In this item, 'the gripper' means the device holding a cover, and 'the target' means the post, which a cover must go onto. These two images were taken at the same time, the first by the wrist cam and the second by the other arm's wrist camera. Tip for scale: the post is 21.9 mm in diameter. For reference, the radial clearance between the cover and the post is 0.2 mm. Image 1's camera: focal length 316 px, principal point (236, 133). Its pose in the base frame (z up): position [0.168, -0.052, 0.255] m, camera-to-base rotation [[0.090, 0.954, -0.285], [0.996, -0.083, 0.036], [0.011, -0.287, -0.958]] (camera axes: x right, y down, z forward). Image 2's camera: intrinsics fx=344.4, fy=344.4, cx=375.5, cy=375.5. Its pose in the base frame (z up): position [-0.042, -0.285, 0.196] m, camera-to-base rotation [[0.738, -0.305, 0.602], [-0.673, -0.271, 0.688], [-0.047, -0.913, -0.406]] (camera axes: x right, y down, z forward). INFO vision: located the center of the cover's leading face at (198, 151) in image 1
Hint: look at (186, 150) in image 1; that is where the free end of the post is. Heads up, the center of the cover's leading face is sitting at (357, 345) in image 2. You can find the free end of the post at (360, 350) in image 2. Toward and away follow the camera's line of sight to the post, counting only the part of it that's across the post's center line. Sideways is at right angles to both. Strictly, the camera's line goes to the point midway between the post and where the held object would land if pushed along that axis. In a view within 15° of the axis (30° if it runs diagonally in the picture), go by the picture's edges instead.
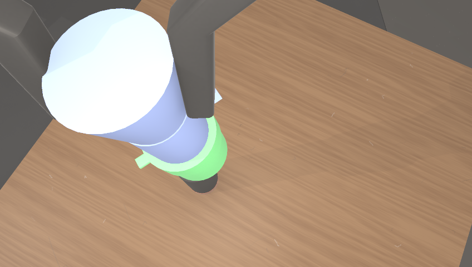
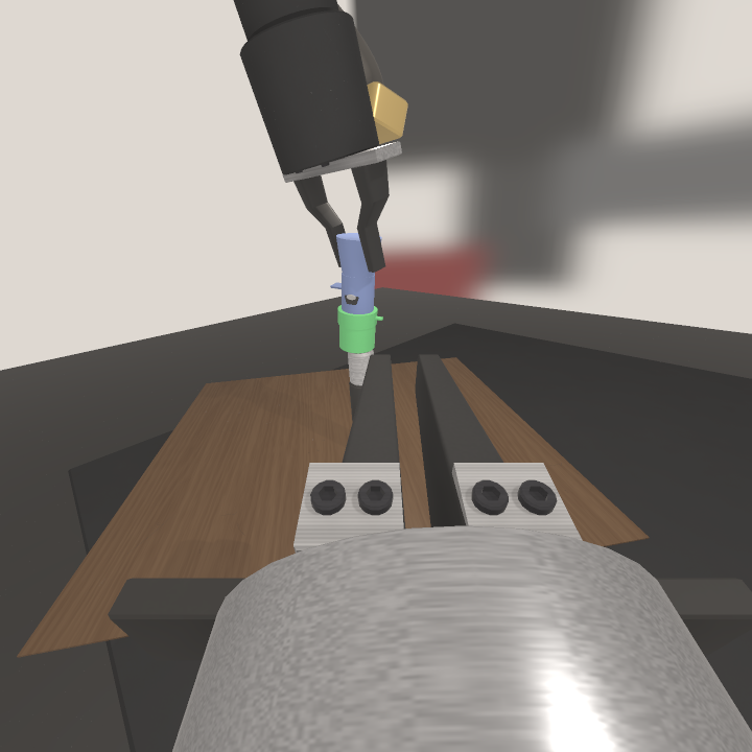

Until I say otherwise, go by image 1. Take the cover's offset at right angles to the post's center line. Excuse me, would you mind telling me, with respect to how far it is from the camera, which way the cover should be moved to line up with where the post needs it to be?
Farther from the camera
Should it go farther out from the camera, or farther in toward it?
Farther out from the camera, 3.7 mm.
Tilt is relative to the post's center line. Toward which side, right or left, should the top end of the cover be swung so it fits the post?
right
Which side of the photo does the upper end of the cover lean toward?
The left.
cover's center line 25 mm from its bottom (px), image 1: (183, 137)
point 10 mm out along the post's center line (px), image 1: (183, 145)
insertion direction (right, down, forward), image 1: [-0.01, 0.29, 0.96]
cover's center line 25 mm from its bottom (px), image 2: (357, 317)
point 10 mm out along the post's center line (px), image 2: (359, 338)
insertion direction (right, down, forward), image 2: [0.05, 0.91, 0.41]
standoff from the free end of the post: 2.3 mm
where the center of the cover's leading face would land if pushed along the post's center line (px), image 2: (357, 348)
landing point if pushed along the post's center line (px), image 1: (198, 152)
